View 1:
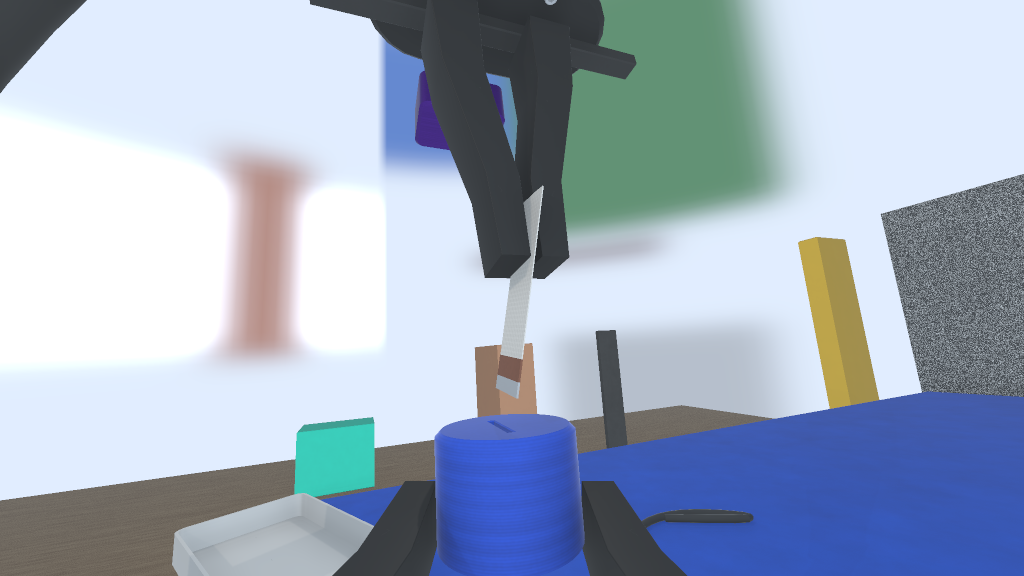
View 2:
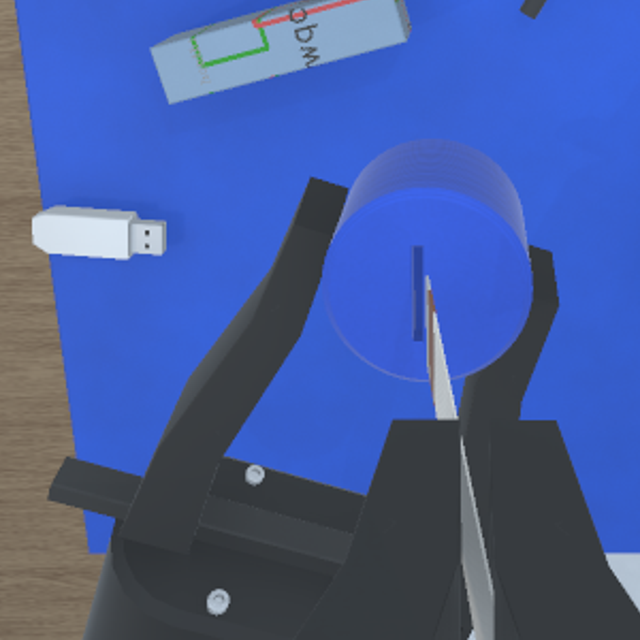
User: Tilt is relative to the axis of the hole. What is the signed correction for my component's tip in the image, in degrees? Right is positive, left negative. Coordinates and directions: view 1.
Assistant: 11°
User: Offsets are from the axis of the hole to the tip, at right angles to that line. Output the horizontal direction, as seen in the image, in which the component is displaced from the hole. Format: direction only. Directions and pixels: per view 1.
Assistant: right
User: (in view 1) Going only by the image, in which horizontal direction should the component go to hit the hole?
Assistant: Leftward
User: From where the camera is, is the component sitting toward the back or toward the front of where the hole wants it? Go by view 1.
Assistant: back
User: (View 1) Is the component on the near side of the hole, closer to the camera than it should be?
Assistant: No
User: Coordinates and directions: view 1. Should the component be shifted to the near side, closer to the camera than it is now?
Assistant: Yes
